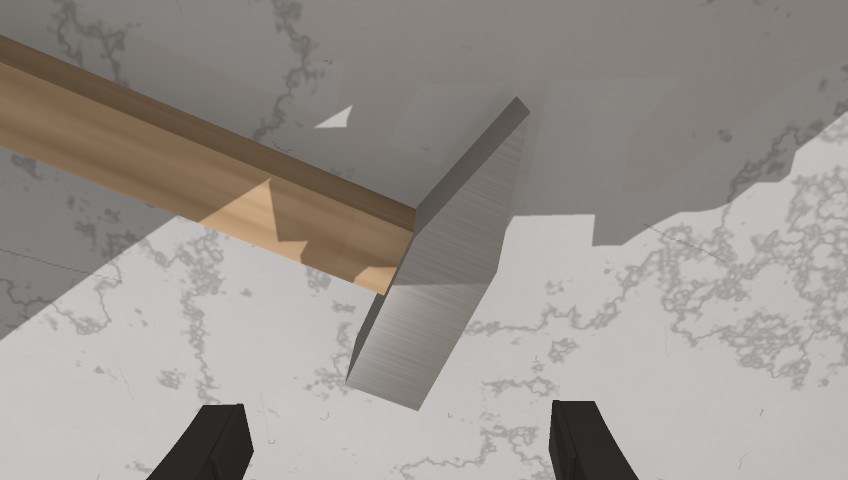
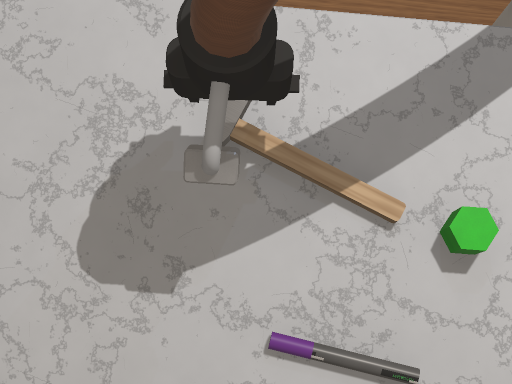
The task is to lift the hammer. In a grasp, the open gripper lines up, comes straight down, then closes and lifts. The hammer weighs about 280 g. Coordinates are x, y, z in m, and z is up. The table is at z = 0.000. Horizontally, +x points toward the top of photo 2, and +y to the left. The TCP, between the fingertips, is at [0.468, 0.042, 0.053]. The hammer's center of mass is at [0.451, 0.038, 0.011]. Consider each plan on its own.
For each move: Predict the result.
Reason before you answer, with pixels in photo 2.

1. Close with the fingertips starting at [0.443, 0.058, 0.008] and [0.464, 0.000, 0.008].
Open fingertips: [216, 136] and [276, 115]
Their height above the table: 0.008 m
Way in: a finger hits the hammer at [217, 138].
Answer: A finger hits the hammer on the way in.

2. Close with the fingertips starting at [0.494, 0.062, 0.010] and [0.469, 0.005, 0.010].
Open fingertips: [213, 85] and [271, 109]
Their height above the table: 0.010 m
Way in: clear.
The fingers overlap it by 0.012 m from their tips.
Width at the pads: 0.022 m
Once gripped, the pads press on it head-on.
Weight: about 280 g
Center of mass: [237, 127], 0.033 m horizontally from the middle of where it's gripped
The pads can hold that.
Answer: It's held firmly, and lifts cleanly.

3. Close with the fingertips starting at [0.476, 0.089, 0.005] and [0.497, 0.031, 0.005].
Open fingertips: [185, 103] and [245, 83]
Their height above the table: 0.005 m
Way in: clear.
The fingers overlap it by 0.017 m from their tips.
They only catch its edge, so the first finger pushes it aside.
Answer: A finger catches its edge, and pushes it aside.

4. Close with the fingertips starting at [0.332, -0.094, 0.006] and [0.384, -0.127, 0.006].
Open fingertips: [375, 249] and [408, 195]
Their height above the table: 0.006 m
Way in: clear.
The fingers overlap it by 0.010 m from their tips.
Width at the pads: 0.019 m
Once gripped, the pads press on it head-on.
Weight: about 280 g
Center of mass: [237, 127], 0.175 m horizontally from the middle of where it's gripped
That's more twist than the pads can resist.
Answer: It swings in the fingers, since they grip too far from its center of mass.

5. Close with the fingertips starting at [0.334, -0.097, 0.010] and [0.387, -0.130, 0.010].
Open fingertips: [378, 246] and [411, 192]
Their height above the table: 0.010 m
Way in: clear.
The fingers overlap it by 0.007 m from their tips.
Width at the pads: 0.019 m
Once gripped, the pads press on it head-on.
Weight: about 280 g
Center of mass: [237, 127], 0.175 m horizontally from the middle of where it's gripped
That's more twist than the pads can resist.
Answer: It swings in the fingers, since they grip too far from its center of mass.

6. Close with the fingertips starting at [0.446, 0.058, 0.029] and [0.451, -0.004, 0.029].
Open fingertips: [215, 127] and [281, 122]
Their height above the table: 0.029 m
Way in: clear.
Between the pads: nothing. They close 0.007 m short of it.
Answer: The fingers miss it, and close on air.

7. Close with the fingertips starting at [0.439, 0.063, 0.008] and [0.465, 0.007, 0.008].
Open fingertips: [211, 140] and [269, 114]
Their height above the table: 0.008 m
Way in: a finger hits the hammer at [213, 142].
Answer: A finger hits the hammer on the way in.

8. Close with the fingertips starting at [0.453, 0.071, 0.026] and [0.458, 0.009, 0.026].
Open fingertips: [202, 121] and [267, 116]
Their height above the table: 0.026 m
Way in: clear.
Between the pads: nothing. They close 0.004 m short of it.
Answer: The fingers miss it, and close on air.
